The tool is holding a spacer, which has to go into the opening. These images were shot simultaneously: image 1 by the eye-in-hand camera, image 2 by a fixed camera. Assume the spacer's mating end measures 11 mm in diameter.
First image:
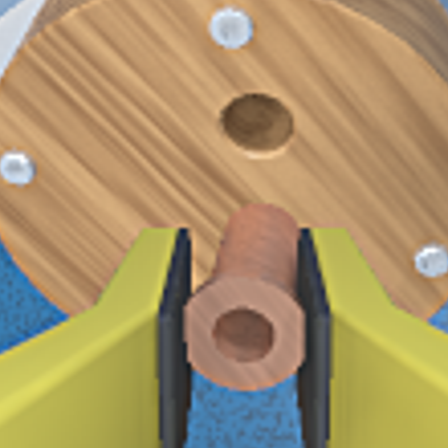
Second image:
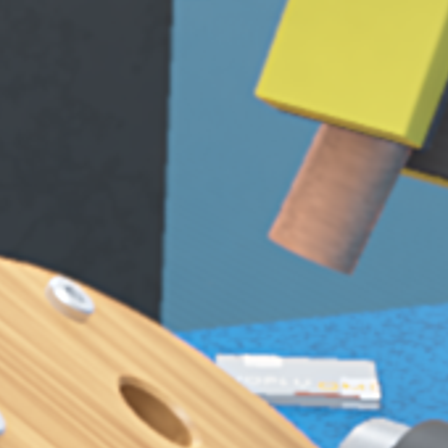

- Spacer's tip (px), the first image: [262, 239]
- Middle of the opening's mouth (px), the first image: [257, 127]
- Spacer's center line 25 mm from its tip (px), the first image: [245, 325]
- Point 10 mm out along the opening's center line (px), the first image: [250, 165]
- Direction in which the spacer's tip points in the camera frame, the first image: [0.09, -0.33, 0.94]
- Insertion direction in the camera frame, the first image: [0.11, -0.61, 0.78]
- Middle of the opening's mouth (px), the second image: [159, 411]
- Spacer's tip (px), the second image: [310, 256]
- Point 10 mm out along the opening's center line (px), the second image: [209, 352]
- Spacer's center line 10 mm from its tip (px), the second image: [345, 180]
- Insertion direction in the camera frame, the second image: [-0.61, 0.73, 0.31]
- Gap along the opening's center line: 26.6 mm
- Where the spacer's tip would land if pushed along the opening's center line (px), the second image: [175, 415]
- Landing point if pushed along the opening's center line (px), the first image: [278, 127]

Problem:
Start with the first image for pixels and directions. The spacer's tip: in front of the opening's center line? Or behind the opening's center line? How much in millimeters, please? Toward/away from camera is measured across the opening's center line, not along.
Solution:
In front, 0.5 mm

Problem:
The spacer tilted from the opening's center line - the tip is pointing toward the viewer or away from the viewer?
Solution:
Away

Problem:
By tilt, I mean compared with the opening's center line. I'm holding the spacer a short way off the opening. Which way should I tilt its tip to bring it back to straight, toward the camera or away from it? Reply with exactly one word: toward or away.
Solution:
toward

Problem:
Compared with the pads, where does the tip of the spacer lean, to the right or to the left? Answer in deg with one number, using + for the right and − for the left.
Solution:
5

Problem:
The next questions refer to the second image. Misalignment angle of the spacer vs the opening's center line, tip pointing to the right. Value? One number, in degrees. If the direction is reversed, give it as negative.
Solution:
15

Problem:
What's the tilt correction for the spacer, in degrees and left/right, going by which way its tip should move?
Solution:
15° left
